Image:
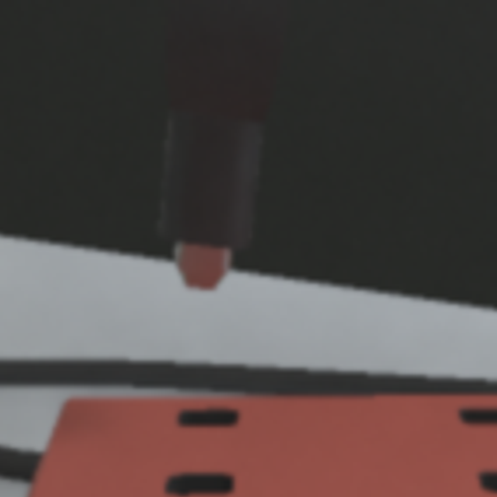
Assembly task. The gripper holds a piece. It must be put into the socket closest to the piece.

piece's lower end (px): (200, 285)
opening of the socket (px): (208, 417)
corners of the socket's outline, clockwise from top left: (180, 409), (238, 408), (236, 426), (177, 426)
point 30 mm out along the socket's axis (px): (197, 136)
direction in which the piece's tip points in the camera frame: [-0.16, 0.88, 0.44]
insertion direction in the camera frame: [-0.02, 0.91, 0.41]
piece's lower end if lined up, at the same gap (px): (202, 275)
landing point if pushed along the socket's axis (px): (205, 429)
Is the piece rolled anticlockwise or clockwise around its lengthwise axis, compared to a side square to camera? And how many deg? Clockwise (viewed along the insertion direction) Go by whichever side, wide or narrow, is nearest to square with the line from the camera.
Unclear from this view: somewhere between 19° clockwise and 11° anticlockwise. A closer look or another angle would help.
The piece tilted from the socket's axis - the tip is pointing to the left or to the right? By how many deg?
8° left
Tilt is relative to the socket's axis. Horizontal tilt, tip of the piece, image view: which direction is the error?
Left
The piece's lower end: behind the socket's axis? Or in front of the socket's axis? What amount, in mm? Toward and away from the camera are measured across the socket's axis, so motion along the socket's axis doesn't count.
4.3 mm in front
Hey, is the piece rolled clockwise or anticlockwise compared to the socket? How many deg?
Hard to tell from this view: probably between 8° clockwise and 23° anticlockwise. I'd look again from closer, or from another side.
